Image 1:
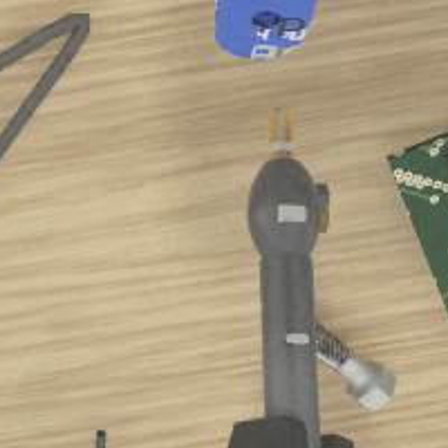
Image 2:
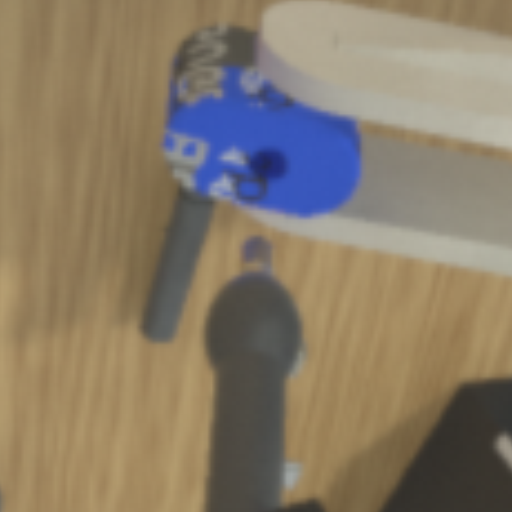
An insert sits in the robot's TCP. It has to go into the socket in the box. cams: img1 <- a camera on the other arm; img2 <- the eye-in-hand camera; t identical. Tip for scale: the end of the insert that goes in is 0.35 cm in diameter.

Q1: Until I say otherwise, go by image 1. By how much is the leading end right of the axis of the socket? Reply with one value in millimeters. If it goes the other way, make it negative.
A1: 1.4
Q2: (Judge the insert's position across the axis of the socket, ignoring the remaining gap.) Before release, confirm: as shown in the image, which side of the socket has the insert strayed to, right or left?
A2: Right
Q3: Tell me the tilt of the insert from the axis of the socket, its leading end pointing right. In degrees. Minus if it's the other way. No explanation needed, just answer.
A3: -1
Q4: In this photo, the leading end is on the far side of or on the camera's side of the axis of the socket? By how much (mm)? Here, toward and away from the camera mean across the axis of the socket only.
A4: Far side, 0.8 mm
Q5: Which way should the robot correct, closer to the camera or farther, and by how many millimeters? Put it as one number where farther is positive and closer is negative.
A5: -0.8 mm
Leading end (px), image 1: [280, 111]
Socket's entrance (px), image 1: [266, 19]
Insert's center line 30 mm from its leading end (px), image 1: [288, 337]
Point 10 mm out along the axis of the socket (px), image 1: [268, 89]
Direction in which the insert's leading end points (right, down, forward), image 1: [-0.01, -0.96, 0.27]
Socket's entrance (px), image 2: [268, 164]
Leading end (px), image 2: [258, 246]
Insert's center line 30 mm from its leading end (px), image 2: [246, 451]
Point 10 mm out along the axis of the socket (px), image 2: [267, 219]
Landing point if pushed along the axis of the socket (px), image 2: [259, 175]
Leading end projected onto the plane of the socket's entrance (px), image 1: [277, 22]
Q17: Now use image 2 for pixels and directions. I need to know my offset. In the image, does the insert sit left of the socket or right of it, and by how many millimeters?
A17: Left of it, 0.9 mm
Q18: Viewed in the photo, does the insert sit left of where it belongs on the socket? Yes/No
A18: Yes
